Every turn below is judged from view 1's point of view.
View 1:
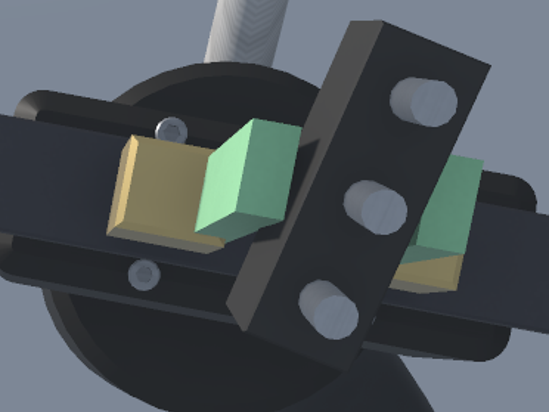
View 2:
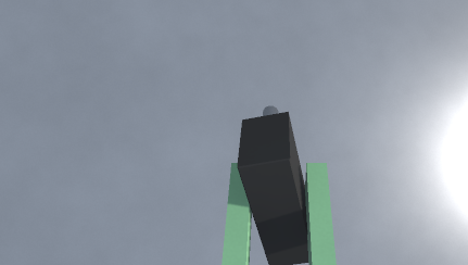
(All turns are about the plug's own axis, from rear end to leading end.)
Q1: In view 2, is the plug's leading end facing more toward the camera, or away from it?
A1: Away
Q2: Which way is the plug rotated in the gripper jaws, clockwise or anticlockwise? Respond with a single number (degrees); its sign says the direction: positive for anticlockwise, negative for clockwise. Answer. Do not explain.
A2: -12
